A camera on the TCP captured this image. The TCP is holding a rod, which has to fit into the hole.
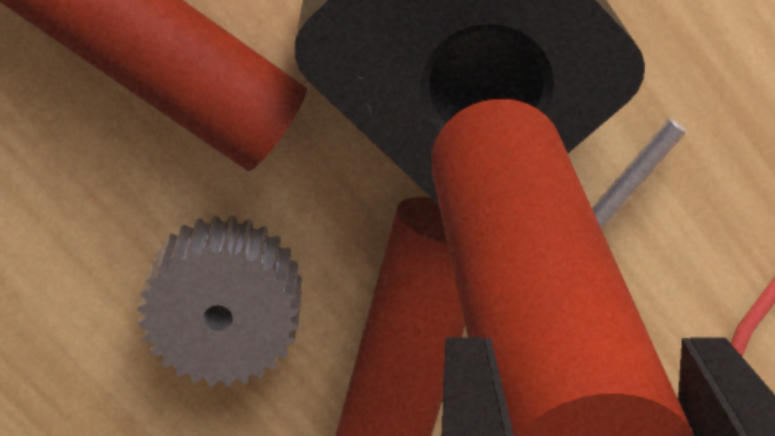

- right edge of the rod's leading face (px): [560, 141]

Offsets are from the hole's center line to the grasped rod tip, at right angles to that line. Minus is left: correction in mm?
2 mm
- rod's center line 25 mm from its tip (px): [519, 228]

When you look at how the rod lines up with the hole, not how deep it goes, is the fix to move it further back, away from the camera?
Yes

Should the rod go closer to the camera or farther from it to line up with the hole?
Farther
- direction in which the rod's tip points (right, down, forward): [-0.05, -0.41, 0.91]
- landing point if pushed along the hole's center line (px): [478, 86]
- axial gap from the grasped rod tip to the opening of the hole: 39 mm
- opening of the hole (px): [487, 87]
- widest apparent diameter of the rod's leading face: 132 px
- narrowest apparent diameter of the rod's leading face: 115 px

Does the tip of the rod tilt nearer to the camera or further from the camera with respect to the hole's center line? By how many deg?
5° nearer

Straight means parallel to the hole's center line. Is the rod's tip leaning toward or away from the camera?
It's leaning toward the camera.

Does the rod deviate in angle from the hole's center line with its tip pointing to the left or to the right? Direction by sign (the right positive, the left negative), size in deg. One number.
-2

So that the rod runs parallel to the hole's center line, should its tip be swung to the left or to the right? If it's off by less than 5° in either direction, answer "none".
none
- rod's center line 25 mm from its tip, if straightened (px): [512, 219]
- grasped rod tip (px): [496, 159]
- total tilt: 5°
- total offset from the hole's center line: 2 mm
